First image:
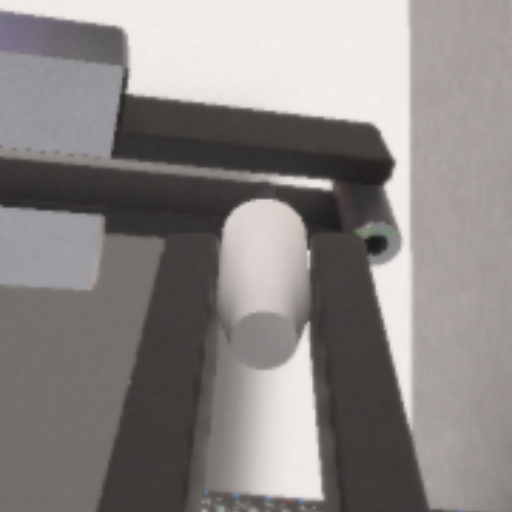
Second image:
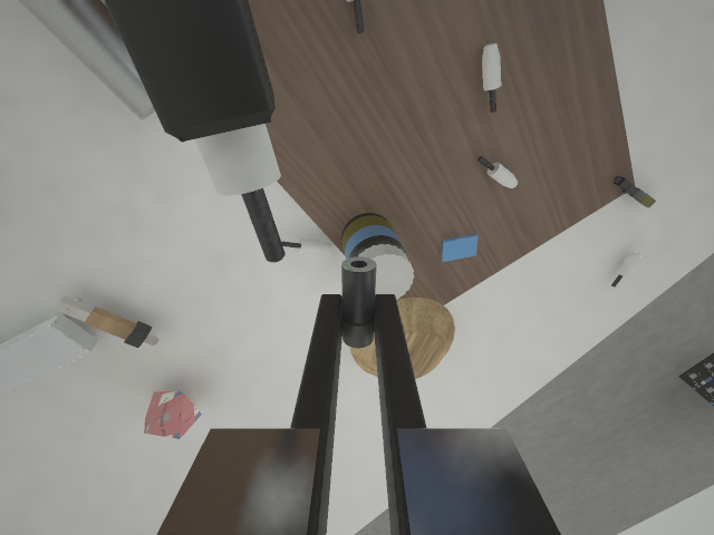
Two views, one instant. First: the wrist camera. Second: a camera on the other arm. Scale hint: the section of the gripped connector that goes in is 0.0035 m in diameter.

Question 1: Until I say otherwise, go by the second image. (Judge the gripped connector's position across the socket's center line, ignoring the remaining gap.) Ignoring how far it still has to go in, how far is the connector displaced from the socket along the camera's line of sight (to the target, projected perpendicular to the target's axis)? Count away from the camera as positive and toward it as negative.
-20.7 mm
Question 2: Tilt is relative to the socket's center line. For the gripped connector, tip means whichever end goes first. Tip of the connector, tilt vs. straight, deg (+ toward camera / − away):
-6°
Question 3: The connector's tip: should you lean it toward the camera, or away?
toward
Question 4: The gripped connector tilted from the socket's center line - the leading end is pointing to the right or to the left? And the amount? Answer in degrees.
11° right
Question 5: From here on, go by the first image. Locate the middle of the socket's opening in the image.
[375, 244]
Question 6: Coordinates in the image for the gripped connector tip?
[264, 191]
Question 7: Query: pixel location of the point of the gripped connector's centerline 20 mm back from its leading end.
[264, 260]
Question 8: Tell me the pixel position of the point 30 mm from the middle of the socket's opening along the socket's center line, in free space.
[417, 388]
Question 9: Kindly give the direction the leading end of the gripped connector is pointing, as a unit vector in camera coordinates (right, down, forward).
[0.01, -0.34, 0.94]
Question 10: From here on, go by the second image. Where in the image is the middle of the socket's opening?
[358, 264]
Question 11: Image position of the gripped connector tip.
[276, 258]
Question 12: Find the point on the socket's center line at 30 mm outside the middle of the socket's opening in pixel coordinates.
[360, 137]
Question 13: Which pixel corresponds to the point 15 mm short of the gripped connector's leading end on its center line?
[247, 176]
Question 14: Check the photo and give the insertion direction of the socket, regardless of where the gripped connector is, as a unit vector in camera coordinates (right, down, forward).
[-0.01, 0.90, 0.44]
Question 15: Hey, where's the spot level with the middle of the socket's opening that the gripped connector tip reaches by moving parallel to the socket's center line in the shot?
[282, 313]
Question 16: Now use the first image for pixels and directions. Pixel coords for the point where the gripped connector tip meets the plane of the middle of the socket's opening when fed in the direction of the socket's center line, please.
[258, 146]
